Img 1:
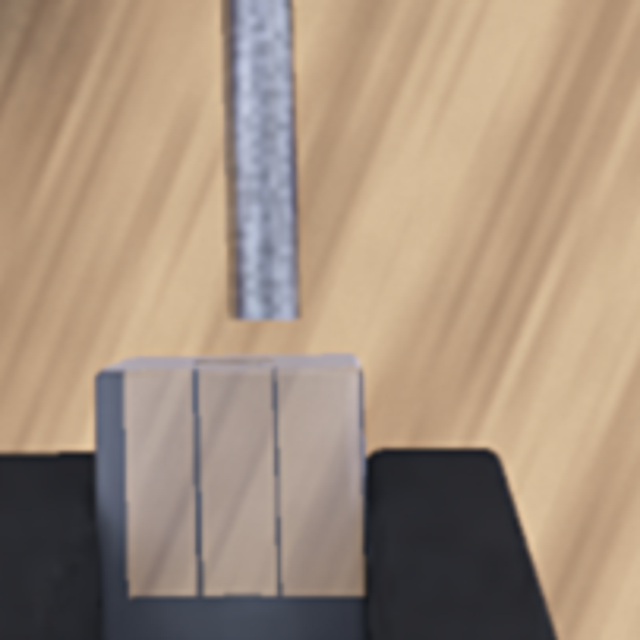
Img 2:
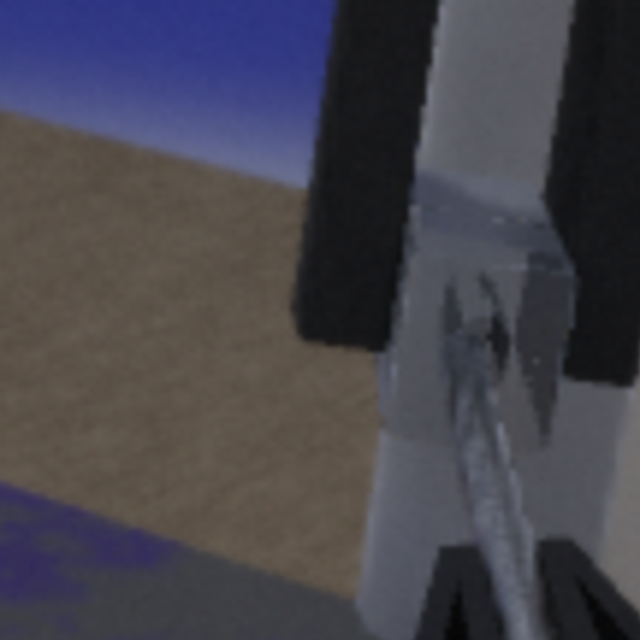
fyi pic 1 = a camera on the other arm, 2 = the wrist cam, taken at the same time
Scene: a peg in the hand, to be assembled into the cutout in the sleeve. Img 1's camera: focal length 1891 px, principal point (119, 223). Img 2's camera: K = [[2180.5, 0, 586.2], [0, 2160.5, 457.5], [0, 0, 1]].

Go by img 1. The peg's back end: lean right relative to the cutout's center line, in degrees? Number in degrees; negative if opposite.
0

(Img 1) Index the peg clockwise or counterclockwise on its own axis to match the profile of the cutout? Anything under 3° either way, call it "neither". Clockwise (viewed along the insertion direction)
clockwise

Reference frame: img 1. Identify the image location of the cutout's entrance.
(234, 361)

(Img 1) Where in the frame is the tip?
(264, 318)

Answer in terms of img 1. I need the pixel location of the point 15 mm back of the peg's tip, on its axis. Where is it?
(258, 88)

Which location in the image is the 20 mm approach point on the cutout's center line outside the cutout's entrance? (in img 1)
(227, 53)

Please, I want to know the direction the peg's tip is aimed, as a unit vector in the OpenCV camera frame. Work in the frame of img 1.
[0.02, 1.00, -0.03]

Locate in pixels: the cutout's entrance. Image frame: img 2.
(480, 356)

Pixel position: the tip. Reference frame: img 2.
(461, 367)

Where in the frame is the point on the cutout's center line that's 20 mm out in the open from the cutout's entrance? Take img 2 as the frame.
(498, 428)

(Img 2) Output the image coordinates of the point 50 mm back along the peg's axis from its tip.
(510, 584)

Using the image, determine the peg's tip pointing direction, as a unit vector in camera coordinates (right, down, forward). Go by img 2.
[-0.13, -0.36, 0.92]

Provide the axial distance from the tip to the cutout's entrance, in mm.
2.7 mm

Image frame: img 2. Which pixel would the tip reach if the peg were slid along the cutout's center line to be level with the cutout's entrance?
(459, 358)

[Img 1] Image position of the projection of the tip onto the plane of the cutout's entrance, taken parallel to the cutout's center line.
(265, 360)
